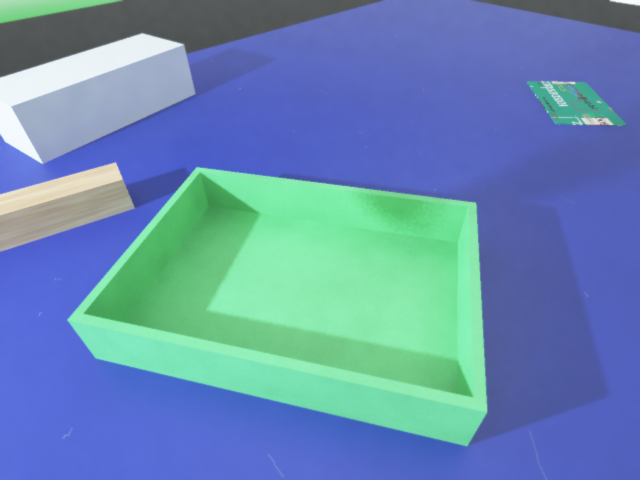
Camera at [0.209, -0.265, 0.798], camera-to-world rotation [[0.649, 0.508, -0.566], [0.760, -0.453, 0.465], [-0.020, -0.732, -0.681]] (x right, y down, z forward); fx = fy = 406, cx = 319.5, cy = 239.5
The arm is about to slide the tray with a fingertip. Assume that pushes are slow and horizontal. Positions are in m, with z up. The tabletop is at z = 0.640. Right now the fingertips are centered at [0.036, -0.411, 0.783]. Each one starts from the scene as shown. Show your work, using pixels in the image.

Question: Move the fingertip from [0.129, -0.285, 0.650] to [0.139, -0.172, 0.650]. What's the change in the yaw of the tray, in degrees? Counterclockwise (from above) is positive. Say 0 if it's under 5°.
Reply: Center of mass: [301, 282]
Path: [130, 467] to [381, 306]
Looking along the push, its line passes 0.035 m right of the center of mass.
Pushing on the right turns it counterclockwise.
Answer: 31

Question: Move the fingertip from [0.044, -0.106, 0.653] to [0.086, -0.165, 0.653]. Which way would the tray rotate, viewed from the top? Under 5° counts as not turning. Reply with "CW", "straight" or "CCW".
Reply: Center of mass: [301, 282]
Path: [344, 164] to [317, 236]
Looking along the push, its line passes 0.001 m left of the center of mass.
That leaves almost no lever to turn it.
Answer: straight

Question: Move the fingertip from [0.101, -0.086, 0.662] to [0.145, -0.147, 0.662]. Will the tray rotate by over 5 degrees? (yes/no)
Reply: Center of mass: [301, 282]
Path: [437, 177] to [431, 269]
Looking along the push, its line passes 0.059 m left of the center of mass.
Pushing on the left turns it clockwise.
Answer: yes

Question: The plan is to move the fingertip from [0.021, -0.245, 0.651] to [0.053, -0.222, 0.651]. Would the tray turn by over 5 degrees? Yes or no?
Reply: Center of mass: [301, 282]
Path: [123, 245] to [190, 257]
Looking along the push, its line passes 0.001 m left of the center of mass.
That leaves almost no lever to turn it.
Answer: No
